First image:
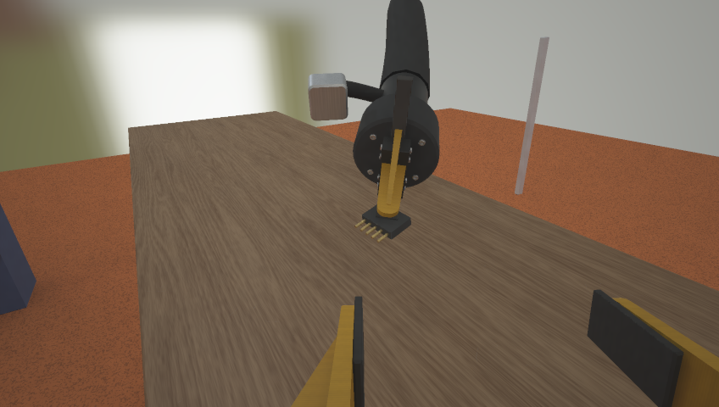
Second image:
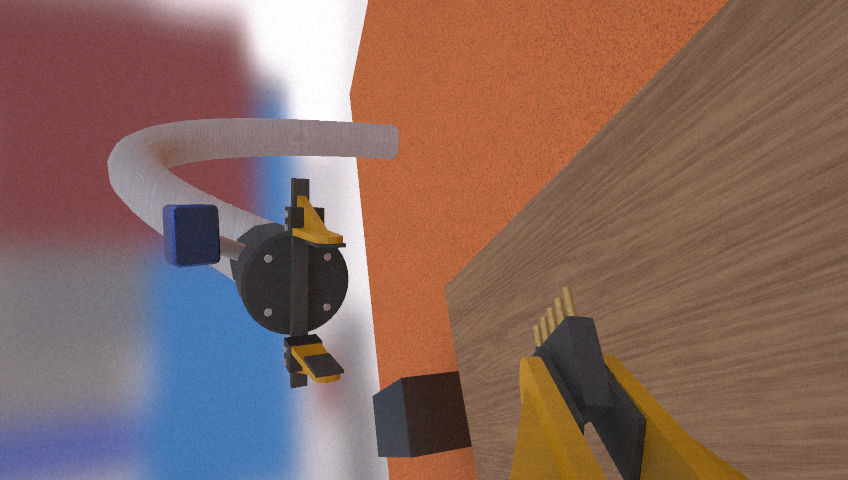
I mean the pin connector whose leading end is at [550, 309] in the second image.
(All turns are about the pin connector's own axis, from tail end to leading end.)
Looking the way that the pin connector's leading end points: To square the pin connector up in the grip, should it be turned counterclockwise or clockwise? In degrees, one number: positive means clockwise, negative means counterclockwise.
-9
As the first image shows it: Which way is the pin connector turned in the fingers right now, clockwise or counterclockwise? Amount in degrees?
9 degrees counterclockwise
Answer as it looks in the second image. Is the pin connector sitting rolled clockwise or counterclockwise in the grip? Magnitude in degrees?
9 degrees clockwise
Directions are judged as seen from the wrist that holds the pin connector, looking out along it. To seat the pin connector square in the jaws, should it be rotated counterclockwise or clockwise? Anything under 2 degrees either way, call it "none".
counterclockwise
